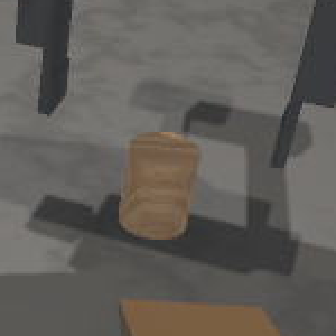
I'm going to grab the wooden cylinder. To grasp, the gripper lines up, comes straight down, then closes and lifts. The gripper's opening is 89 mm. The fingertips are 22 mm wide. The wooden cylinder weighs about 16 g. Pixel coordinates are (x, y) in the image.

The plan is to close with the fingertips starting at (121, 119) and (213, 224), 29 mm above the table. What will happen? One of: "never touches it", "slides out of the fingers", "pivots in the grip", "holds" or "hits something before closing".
holds
